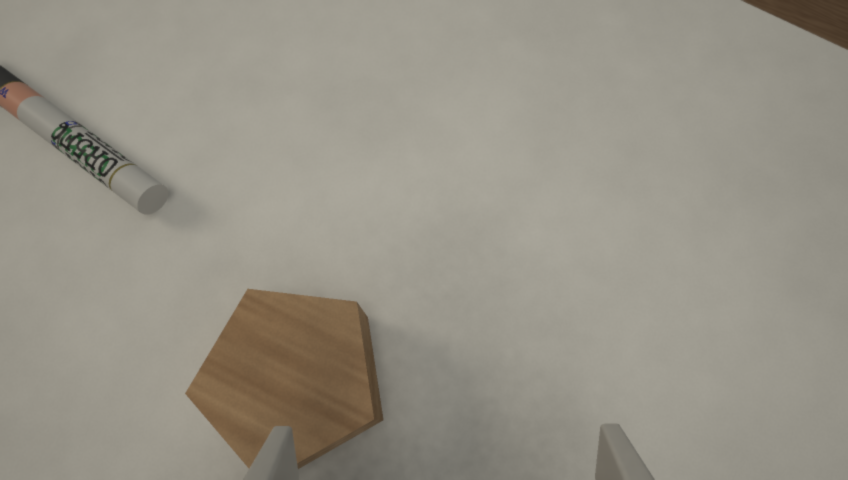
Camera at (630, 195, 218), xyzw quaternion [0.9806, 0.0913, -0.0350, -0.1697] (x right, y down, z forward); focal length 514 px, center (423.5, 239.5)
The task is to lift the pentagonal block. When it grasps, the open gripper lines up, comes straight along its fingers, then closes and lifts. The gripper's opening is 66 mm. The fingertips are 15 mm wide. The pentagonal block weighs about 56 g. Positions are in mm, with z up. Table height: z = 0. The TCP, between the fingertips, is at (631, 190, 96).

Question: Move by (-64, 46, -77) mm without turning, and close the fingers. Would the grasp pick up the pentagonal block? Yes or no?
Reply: Yes

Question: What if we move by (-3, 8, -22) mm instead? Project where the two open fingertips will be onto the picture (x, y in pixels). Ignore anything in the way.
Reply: (313, 417) and (562, 415)

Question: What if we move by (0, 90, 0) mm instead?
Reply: (383, 110) and (624, 103)

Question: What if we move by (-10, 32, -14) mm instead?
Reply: (308, 316) and (555, 312)

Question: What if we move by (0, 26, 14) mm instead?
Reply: (309, 327) and (625, 323)

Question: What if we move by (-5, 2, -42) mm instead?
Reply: (318, 436) and (540, 434)

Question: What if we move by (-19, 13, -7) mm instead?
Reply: (244, 378) and (514, 375)

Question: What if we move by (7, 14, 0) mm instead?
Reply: (342, 397) and (635, 394)

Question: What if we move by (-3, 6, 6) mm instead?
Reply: (280, 423) and (590, 420)
